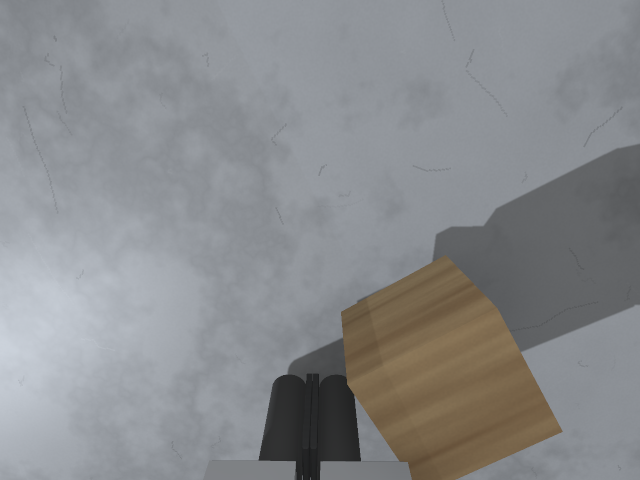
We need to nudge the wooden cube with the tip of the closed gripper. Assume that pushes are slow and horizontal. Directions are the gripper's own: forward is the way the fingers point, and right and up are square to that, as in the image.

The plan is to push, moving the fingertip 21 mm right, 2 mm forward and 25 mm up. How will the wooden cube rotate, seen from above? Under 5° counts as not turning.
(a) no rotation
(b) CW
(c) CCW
b
